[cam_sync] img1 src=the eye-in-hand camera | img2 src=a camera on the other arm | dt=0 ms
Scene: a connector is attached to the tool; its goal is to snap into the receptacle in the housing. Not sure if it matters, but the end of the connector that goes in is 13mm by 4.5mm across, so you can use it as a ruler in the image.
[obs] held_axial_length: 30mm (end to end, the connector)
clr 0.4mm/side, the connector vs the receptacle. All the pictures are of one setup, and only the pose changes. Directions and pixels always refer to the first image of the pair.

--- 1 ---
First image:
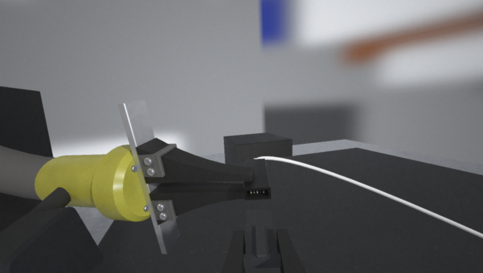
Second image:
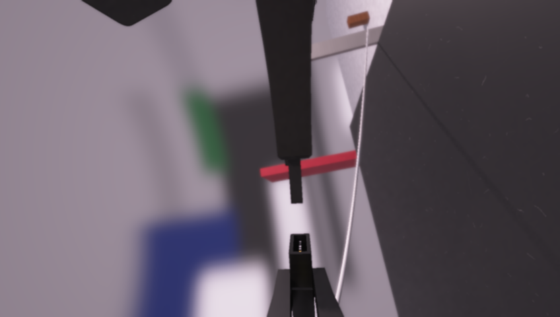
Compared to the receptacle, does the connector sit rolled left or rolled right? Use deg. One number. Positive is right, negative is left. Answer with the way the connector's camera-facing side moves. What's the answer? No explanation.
0
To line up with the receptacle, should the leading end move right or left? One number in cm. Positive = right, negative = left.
0.00
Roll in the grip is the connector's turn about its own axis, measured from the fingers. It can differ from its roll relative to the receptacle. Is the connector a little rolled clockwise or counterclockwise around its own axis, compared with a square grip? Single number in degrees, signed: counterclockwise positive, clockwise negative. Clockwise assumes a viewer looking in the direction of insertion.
0
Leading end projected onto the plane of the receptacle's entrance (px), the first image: (257, 193)
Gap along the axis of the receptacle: 1.76 cm

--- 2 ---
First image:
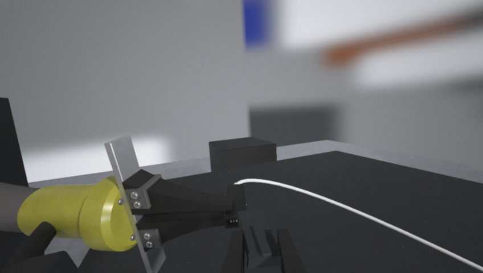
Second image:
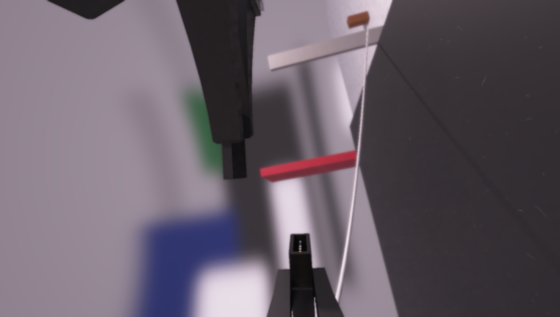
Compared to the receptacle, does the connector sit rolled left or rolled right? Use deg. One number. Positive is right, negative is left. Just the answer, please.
11
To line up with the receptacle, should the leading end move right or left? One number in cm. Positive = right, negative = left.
-0.80
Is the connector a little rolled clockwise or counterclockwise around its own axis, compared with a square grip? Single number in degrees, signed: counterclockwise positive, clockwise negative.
-11
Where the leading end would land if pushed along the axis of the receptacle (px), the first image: (246, 188)
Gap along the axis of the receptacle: 2.53 cm

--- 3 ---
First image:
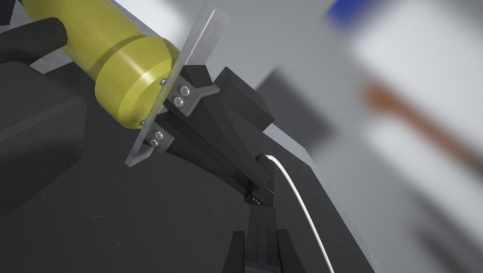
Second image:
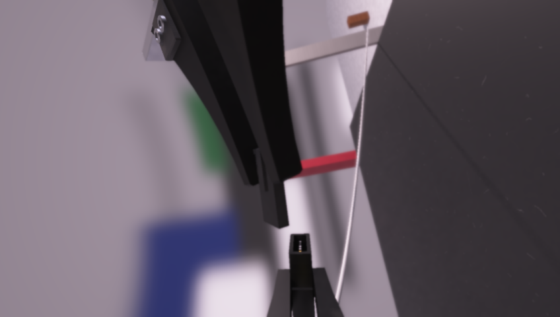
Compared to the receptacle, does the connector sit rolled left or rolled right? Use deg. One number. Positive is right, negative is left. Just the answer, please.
-34
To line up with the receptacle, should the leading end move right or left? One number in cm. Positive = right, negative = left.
-0.28
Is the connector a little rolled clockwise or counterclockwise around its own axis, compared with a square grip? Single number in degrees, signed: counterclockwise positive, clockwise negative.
-10
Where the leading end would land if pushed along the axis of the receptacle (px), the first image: (264, 195)
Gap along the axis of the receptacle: 0.90 cm
